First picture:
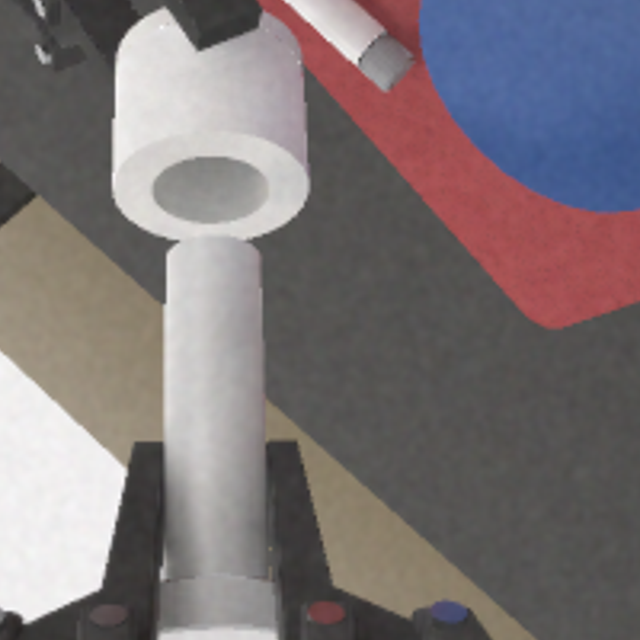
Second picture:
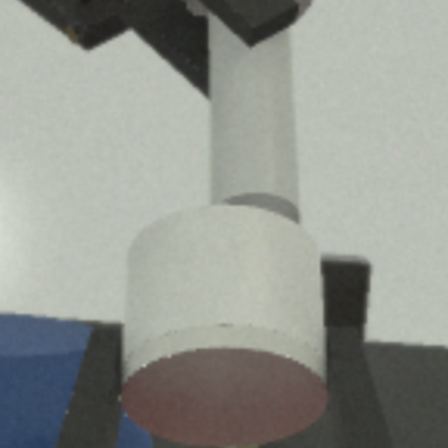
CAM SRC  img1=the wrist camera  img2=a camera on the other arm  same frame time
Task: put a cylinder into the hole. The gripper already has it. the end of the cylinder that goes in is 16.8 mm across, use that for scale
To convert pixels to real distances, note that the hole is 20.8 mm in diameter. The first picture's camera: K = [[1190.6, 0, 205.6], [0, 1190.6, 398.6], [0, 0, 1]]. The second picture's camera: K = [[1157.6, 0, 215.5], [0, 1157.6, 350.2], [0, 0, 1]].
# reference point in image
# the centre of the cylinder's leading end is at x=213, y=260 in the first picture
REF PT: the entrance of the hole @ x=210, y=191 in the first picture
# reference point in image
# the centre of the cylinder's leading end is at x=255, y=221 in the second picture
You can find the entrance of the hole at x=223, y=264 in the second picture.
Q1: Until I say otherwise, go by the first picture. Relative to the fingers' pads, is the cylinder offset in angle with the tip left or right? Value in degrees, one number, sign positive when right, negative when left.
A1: 0

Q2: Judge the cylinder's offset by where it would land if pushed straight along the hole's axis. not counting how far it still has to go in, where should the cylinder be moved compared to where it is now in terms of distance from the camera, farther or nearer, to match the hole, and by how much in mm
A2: nearer, 6.0 mm

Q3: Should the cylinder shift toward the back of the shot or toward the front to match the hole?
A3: Toward the front
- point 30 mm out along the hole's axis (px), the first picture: x=212, y=343
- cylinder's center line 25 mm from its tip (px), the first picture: x=214, y=388
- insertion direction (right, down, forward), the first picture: [-0.01, -0.91, 0.41]
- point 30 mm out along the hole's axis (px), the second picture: x=222, y=137
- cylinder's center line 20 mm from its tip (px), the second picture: x=252, y=138
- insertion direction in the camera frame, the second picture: [0.00, 0.86, -0.52]
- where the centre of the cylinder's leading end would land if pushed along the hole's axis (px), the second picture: x=256, y=267
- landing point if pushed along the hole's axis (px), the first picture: x=212, y=210
